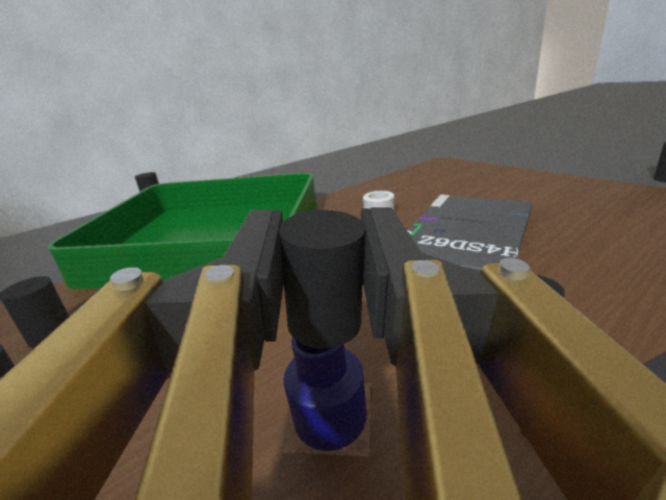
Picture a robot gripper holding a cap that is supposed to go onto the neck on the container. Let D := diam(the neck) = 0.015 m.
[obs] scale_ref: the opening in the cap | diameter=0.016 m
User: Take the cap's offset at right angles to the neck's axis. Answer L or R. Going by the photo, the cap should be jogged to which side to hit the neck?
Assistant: L

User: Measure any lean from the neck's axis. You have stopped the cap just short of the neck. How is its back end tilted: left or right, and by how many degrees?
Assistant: Right, 6°

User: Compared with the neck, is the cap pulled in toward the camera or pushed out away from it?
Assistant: Pulled in

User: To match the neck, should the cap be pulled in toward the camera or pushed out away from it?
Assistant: Pushed out

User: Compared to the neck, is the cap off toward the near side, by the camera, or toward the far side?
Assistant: Toward the near side, 4.3 mm.
